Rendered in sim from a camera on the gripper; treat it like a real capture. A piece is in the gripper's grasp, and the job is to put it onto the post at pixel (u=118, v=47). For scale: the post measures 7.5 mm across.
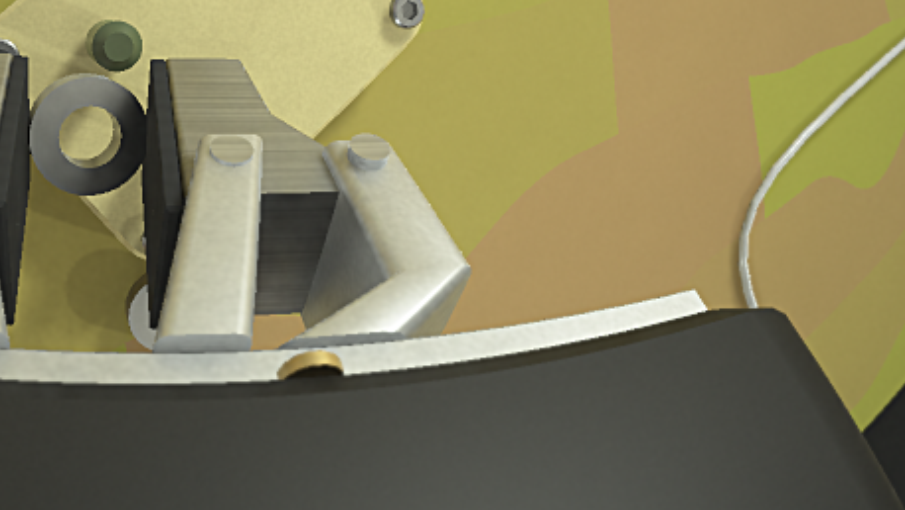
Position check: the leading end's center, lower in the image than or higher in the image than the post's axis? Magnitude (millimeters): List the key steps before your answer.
Leading end at [83, 130], post at [118, 47]
Gap along the axis ≈ 6.6 mm
Pushed straight on, it lands at [80, 123]
Its miss has a component of 75.9 px toward the bottom of the picture
Scale that way ≈ 6.89 px/mm
Offset = 75.9 / 6.89 = 11.0 mm
So: lower, 11.0 mm

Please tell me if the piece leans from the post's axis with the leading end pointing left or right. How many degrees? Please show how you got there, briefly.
Leading end at [83, 130]
10 mm back along its center line: [96, 143]
If it were straight, that would be at [89, 142]
The difference has a component of 6.8 px right
At about 8.1 px/mm, that's 6.8 / 8.1 = 0.8 mm
Its tail end leans asin(0.8 / 10) = 5° that way, so its leading end points left
So: left, 5 degrees

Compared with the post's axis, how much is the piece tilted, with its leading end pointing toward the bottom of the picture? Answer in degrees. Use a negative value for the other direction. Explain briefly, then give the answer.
Leading end at [83, 130]
10 mm back along its center line: [96, 143]
If it were straight, that would be at [89, 142]
The difference has a component of 1.2 px toward the bottom of the picture
At about 7.95 px/mm, that's 1.2 / 7.95 = 0.2 mm
Its tail end leans asin(0.2 / 10) = 1° that way, so its leading end points toward the top of the picture
So: -1
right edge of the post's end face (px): [133, 46]
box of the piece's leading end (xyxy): [26, 73, 140, 185]
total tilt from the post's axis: 5 degrees
